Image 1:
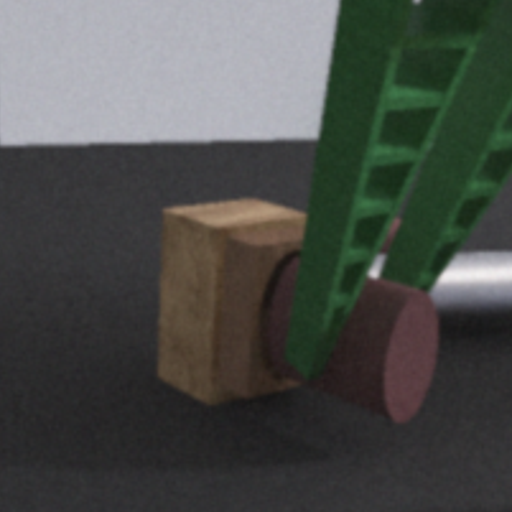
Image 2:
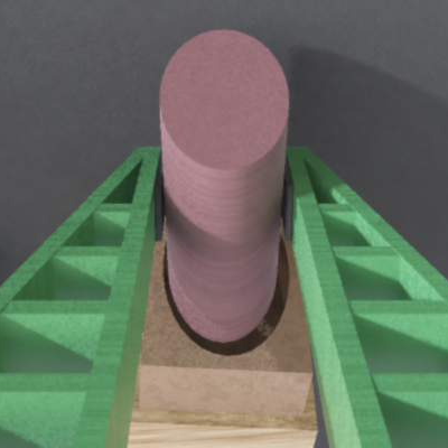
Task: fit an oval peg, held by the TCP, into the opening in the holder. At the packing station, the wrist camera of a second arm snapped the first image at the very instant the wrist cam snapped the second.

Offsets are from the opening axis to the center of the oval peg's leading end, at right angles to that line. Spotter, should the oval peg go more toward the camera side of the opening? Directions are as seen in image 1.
Yes

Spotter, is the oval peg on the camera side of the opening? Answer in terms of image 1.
No

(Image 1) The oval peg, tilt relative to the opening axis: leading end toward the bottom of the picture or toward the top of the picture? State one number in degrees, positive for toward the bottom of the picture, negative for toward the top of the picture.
2

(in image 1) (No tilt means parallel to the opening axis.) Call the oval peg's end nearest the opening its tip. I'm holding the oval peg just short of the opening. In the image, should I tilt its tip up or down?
Up

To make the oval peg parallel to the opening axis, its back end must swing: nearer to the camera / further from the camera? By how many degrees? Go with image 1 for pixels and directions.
nearer, 4°

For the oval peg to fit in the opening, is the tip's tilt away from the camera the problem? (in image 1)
No
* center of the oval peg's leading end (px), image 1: (295, 317)
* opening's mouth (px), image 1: (291, 316)
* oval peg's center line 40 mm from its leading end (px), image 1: (394, 352)
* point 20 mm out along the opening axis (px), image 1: (335, 333)
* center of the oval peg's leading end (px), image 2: (222, 259)
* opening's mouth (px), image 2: (226, 263)
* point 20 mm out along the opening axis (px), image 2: (234, 198)
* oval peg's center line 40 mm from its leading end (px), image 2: (223, 117)
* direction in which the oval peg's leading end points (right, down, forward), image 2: [0.00, 0.82, 0.57]
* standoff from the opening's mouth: 1 mm
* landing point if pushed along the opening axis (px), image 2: (222, 262)
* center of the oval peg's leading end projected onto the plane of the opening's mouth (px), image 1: (293, 316)

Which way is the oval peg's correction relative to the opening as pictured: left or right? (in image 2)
Right

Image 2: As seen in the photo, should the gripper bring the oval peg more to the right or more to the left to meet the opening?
It should bring it more to the right.
